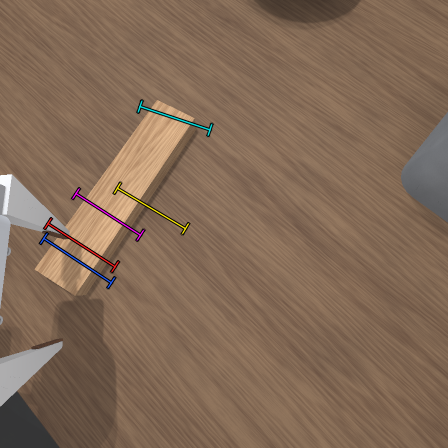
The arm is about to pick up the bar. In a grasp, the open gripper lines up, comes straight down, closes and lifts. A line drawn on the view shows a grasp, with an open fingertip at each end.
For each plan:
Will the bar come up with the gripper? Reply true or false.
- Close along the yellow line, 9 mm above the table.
false
